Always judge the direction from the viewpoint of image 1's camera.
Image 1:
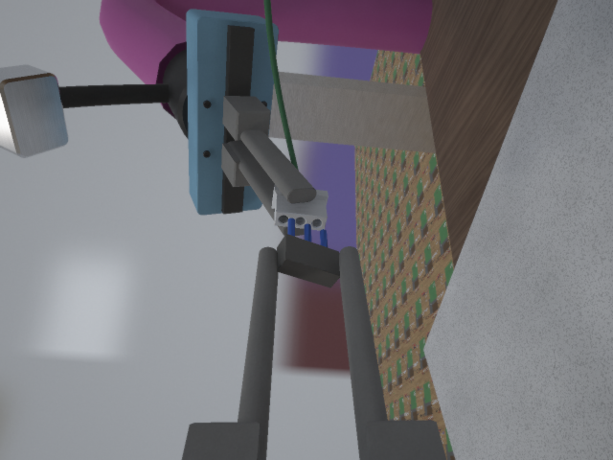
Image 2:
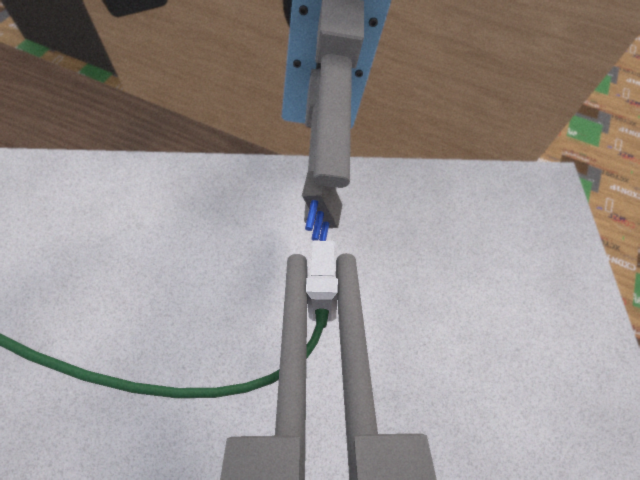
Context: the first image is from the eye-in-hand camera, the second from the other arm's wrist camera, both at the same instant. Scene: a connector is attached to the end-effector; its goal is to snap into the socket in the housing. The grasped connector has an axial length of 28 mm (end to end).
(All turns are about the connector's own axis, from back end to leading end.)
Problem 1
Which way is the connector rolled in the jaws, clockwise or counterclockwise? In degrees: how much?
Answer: clockwise, 27°
